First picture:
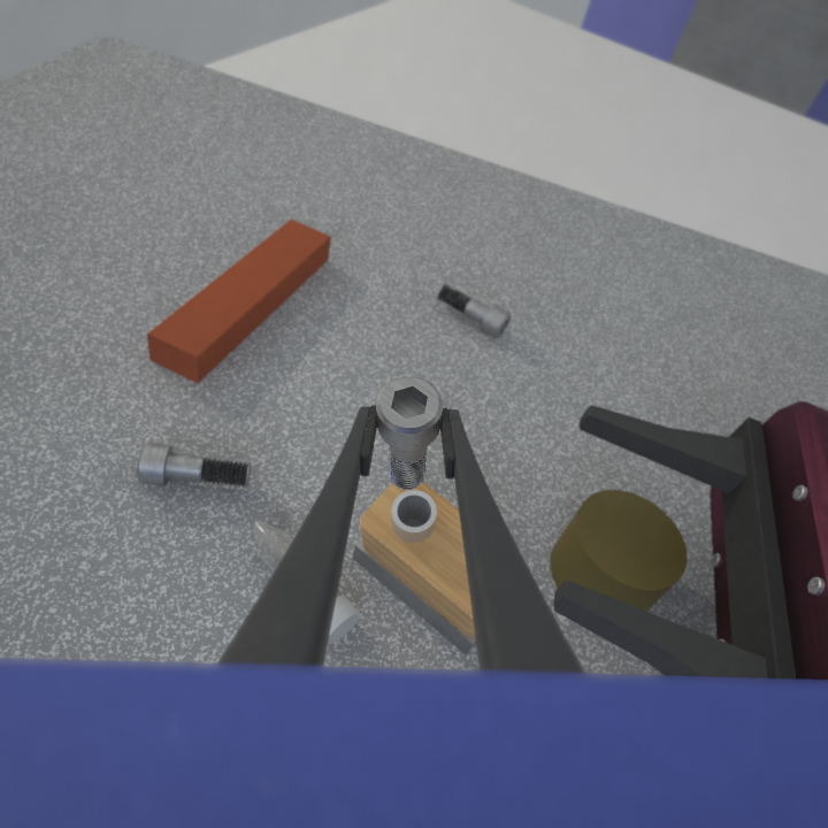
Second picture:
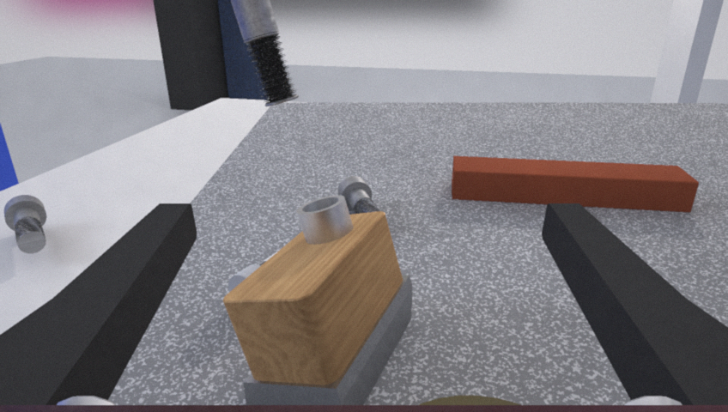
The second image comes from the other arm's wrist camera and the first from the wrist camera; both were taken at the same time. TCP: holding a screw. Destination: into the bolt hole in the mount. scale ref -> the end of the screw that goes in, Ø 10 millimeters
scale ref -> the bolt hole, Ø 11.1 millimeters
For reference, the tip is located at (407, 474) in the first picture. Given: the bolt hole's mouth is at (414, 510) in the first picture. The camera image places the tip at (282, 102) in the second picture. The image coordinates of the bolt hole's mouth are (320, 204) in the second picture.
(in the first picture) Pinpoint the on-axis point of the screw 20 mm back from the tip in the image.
(408, 441)

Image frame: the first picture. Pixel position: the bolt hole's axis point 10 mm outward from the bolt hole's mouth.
(414, 498)

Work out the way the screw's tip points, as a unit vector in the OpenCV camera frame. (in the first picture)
[-0.02, 0.50, 0.87]

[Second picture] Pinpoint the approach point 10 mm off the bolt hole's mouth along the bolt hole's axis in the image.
(310, 172)

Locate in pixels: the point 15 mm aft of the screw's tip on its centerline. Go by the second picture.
(264, 47)

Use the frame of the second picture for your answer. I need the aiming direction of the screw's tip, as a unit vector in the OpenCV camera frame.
[0.26, 0.92, 0.29]

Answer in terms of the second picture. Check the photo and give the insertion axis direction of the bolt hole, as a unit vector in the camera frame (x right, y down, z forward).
[0.26, 0.92, 0.29]

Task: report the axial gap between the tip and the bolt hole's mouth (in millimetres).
31

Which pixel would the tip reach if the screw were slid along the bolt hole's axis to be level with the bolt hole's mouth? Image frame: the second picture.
(314, 204)

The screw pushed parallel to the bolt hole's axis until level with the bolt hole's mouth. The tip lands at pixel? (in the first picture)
(406, 515)

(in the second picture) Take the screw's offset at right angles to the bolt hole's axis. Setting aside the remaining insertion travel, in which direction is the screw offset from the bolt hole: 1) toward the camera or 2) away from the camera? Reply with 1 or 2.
2

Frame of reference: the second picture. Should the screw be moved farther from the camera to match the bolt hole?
No

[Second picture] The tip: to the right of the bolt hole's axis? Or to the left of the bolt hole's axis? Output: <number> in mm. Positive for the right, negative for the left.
-2
